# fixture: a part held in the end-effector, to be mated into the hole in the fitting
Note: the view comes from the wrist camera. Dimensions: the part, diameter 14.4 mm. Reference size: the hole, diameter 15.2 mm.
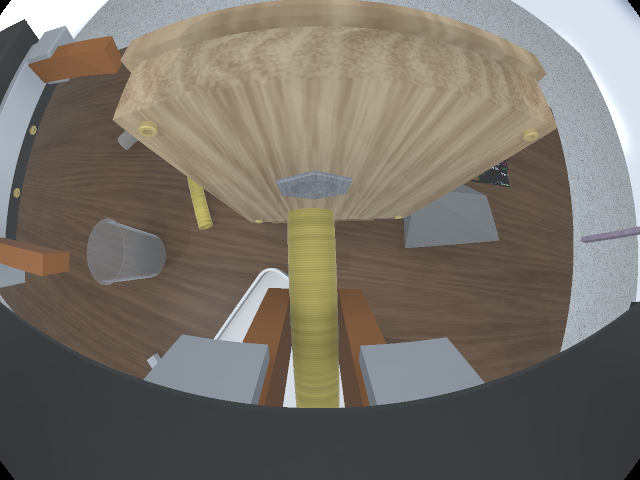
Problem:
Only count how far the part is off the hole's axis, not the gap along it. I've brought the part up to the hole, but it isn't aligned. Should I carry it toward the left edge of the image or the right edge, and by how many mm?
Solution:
The right edge, 1.4 mm
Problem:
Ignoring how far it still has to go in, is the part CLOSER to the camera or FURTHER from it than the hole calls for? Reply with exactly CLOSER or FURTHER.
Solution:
CLOSER
